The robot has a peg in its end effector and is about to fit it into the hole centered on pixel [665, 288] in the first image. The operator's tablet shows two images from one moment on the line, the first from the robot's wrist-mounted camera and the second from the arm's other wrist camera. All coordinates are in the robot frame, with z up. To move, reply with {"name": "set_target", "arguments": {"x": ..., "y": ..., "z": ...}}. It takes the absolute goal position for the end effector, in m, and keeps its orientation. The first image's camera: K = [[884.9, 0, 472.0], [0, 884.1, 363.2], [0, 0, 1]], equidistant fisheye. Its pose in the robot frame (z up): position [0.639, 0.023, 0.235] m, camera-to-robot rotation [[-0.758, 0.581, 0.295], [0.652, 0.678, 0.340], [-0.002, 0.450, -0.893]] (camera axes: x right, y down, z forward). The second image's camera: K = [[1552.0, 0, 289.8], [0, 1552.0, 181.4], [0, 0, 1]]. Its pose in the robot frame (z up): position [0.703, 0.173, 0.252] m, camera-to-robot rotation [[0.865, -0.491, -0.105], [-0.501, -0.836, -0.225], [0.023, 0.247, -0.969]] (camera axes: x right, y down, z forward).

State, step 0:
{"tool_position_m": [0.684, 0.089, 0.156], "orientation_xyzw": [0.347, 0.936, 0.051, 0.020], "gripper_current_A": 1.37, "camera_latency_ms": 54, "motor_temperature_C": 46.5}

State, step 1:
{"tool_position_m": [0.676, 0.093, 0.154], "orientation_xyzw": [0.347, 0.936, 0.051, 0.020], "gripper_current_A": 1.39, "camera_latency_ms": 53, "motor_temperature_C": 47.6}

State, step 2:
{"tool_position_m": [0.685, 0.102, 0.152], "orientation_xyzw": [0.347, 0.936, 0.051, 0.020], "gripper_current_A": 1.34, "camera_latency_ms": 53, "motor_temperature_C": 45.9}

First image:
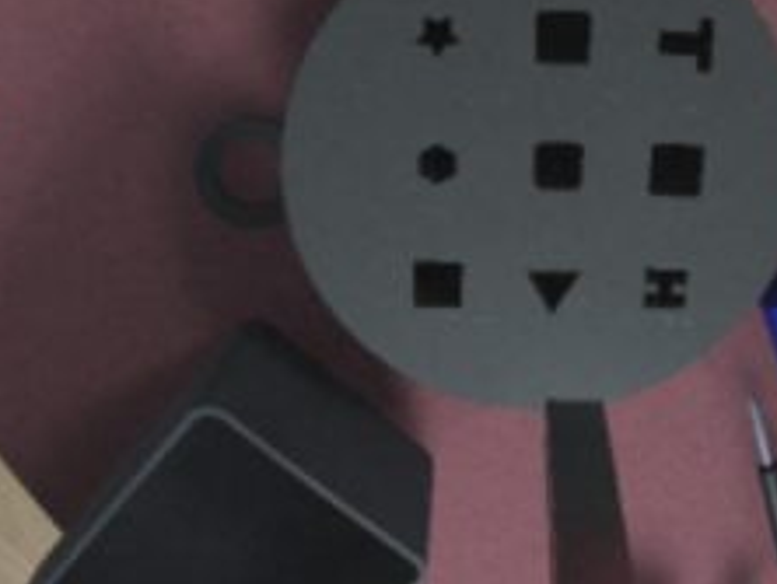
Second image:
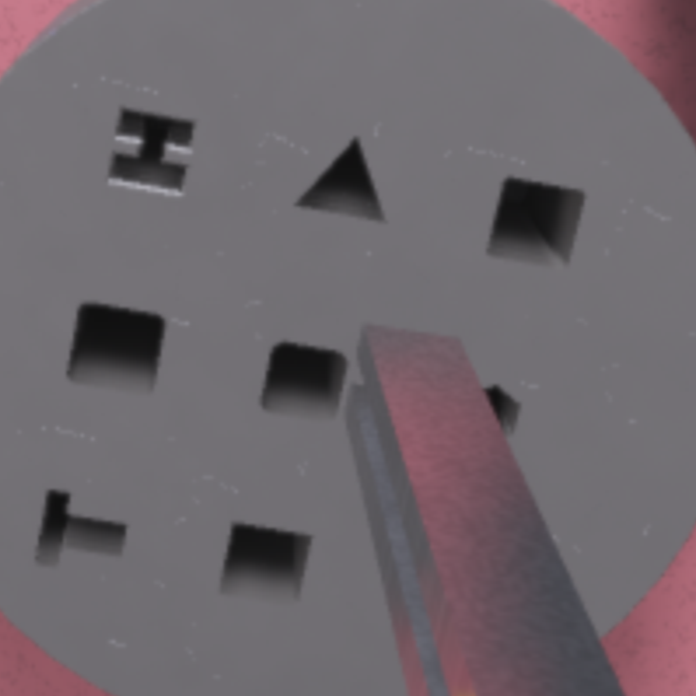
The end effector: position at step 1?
[0.676, 0.093, 0.154]
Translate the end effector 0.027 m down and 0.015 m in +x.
{"name": "set_target", "arguments": {"x": 0.700, "y": 0.102, "z": 0.125}}
